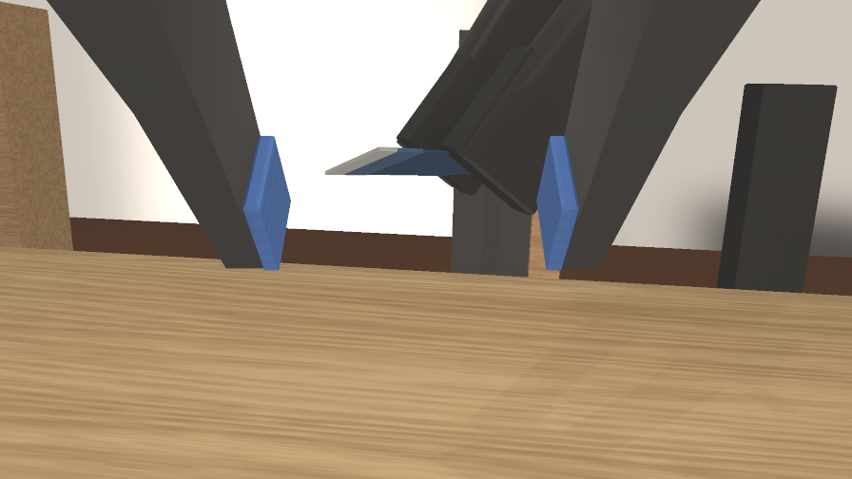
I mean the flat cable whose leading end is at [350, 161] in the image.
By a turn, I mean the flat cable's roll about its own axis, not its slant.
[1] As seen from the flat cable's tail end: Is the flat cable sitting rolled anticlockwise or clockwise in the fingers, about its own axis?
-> Clockwise
